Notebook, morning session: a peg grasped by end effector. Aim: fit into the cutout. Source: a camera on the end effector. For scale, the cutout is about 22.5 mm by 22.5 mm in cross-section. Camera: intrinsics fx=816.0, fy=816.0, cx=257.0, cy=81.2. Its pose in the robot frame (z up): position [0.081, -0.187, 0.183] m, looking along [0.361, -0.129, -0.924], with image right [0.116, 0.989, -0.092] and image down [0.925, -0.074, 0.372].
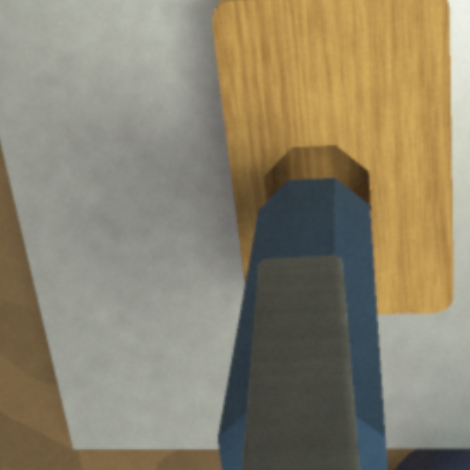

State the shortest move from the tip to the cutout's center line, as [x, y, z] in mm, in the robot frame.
[0.0, 0.1, 0.0]

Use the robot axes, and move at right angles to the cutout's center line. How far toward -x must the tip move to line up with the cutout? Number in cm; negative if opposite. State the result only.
0.00

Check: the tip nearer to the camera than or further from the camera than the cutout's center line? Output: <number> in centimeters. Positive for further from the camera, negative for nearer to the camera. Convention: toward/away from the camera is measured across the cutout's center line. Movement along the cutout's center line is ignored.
0.00

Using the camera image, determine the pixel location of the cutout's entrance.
[317, 192]

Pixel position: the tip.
[315, 227]

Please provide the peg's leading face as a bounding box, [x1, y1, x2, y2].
[259, 178, 372, 274]

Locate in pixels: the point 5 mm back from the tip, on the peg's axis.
[314, 241]

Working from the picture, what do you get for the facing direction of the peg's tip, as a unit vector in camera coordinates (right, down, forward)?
[0.09, -0.37, 0.92]

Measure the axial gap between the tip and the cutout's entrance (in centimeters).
1.40 cm

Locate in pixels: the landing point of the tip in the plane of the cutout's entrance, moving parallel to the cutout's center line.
[317, 192]

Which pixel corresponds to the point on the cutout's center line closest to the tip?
[316, 227]

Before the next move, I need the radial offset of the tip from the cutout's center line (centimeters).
0.01 cm
